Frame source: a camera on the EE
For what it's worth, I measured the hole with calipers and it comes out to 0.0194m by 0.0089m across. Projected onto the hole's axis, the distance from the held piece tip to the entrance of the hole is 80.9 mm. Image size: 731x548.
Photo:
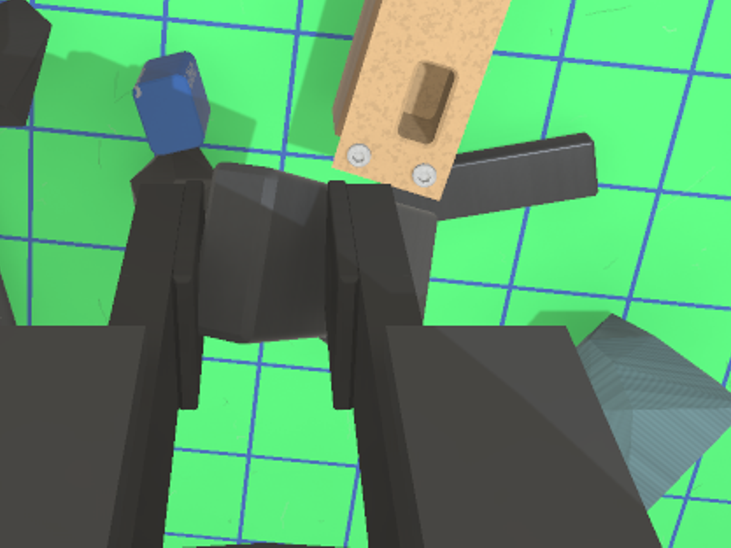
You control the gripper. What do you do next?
Tilt the held piece's tail end 17° to the right and 27° further from the camera, pivoting on its leading end. Roll it 14° clockwise, as seen from its tail end. Move the held piece 0.8 mm nearer to the camera. Then push it straight in.
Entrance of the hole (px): (425, 105)
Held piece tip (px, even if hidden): (409, 267)
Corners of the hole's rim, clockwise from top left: (419, 61), (457, 72), (431, 147), (395, 136)
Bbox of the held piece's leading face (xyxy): [385, 214, 433, 321]
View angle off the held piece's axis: 17°
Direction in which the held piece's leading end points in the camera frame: [0.43, 0.16, 0.89]
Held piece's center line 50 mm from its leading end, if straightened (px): (390, 477)
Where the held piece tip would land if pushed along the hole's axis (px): (423, 108)
